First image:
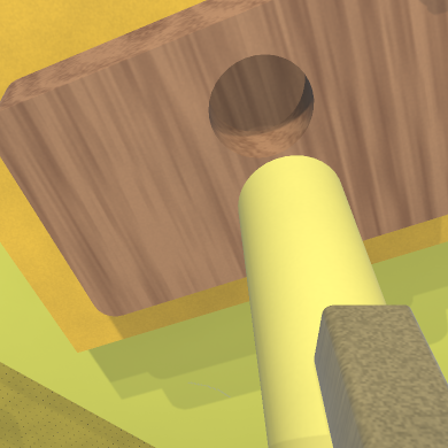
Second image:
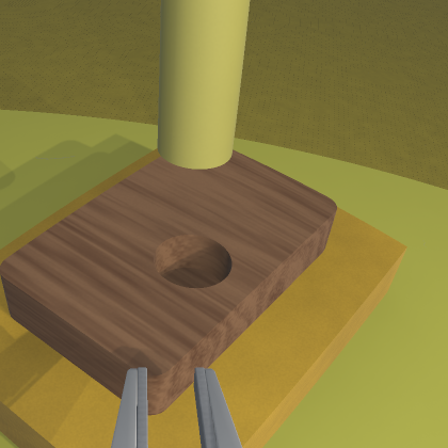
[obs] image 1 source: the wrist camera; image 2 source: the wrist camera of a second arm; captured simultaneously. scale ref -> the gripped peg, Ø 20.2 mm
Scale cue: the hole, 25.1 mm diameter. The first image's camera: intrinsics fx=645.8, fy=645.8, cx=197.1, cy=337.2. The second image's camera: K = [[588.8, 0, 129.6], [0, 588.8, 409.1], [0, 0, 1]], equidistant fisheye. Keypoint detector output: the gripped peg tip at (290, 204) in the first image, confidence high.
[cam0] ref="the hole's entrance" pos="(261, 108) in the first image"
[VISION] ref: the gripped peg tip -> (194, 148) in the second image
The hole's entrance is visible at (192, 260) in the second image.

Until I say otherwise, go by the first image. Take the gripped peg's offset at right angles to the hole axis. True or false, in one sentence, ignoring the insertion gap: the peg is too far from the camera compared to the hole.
True, it is too far from the camera.
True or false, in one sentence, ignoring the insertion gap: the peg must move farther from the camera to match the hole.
False, it must not move farther from the camera.
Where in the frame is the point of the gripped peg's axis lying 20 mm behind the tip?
(305, 265)
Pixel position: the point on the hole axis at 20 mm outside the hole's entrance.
(269, 146)
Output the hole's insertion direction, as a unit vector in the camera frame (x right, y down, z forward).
[-0.02, -0.67, 0.74]
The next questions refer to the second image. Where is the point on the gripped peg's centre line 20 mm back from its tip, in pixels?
(199, 83)
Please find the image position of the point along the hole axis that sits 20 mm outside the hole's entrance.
(197, 211)
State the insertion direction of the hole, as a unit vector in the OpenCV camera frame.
[0.00, 0.54, 0.84]
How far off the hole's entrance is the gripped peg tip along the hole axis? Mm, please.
42 mm
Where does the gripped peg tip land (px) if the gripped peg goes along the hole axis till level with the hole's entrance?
(185, 259)
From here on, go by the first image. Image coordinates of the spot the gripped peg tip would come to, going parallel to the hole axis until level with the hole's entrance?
(268, 114)
